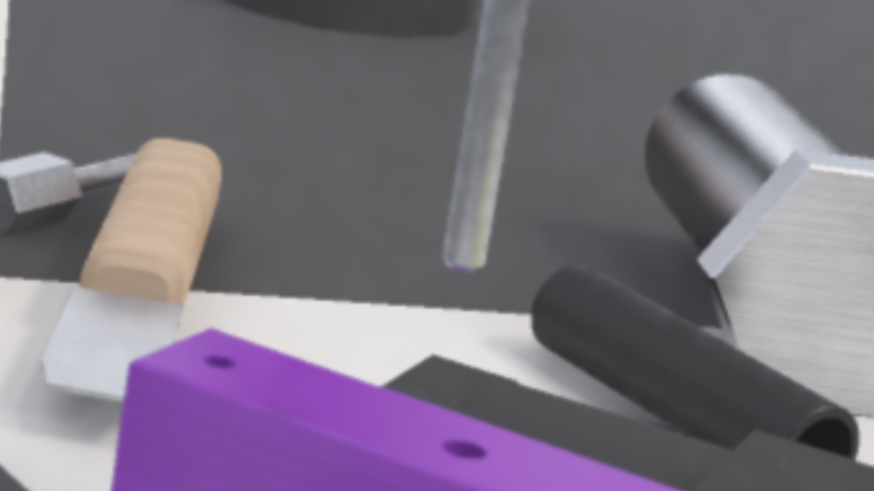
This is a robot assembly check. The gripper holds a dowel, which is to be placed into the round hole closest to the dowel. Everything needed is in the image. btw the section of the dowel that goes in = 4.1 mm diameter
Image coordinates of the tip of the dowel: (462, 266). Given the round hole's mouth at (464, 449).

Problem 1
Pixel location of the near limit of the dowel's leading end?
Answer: (461, 270)
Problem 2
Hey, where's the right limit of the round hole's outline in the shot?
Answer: (487, 454)
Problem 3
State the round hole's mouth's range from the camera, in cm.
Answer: 24.3 cm
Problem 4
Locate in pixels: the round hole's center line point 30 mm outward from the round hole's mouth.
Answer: (518, 164)
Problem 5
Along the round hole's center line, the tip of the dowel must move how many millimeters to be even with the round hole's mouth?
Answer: 18.6 mm
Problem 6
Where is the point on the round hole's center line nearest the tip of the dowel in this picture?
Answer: (497, 275)
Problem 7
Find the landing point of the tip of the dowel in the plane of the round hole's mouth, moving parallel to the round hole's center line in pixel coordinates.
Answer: (430, 440)
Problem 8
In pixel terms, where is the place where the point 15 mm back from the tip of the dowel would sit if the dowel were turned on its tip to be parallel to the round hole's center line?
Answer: (489, 120)
